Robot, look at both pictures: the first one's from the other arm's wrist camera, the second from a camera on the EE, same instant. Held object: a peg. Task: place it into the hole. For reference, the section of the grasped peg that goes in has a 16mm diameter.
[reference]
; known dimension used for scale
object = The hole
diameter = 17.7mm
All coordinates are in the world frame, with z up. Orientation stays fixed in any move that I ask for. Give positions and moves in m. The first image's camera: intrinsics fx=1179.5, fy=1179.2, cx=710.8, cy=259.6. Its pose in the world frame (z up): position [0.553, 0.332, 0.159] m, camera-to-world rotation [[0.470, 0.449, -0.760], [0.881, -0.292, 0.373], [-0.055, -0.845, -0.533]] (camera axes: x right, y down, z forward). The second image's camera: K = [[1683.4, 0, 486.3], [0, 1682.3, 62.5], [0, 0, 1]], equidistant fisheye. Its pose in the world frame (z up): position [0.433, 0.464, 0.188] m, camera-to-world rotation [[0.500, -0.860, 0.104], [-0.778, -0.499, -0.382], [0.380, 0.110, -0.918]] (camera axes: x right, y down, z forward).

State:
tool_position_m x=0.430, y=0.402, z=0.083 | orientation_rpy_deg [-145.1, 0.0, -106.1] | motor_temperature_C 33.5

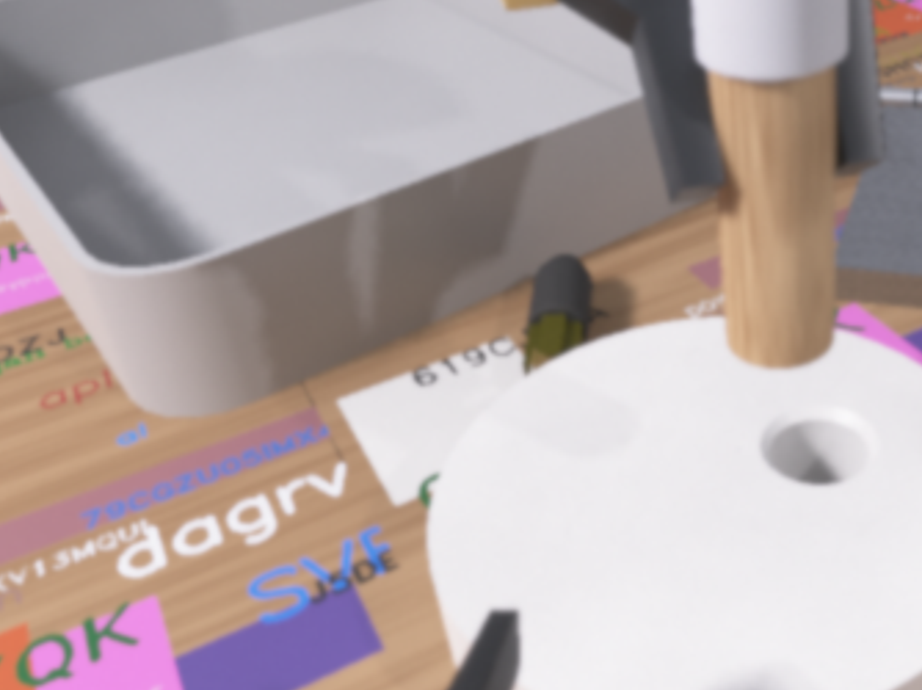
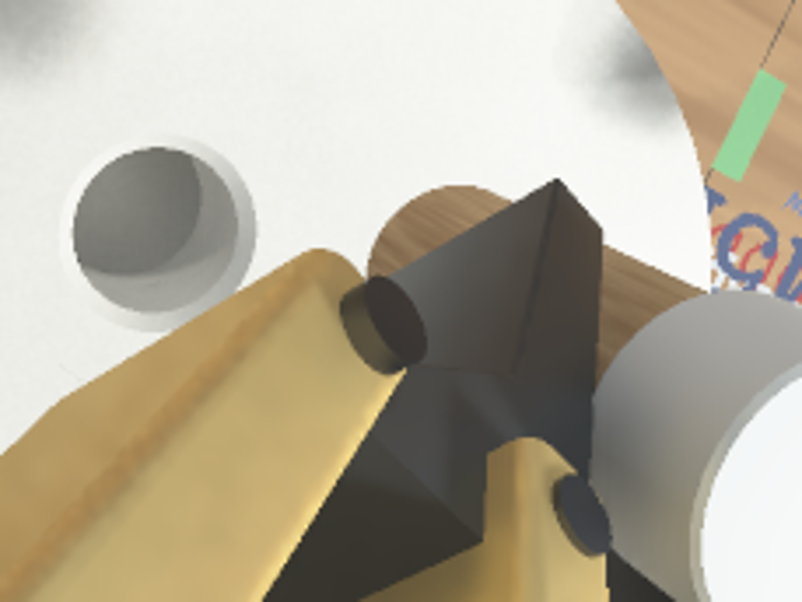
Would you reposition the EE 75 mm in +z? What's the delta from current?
x=0.000, y=0.000, z=0.075

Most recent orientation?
[-145.1, 0.0, -106.1]

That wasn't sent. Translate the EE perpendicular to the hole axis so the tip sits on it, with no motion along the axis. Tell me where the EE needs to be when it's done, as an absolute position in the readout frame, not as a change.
x=0.418, y=0.416, z=0.083
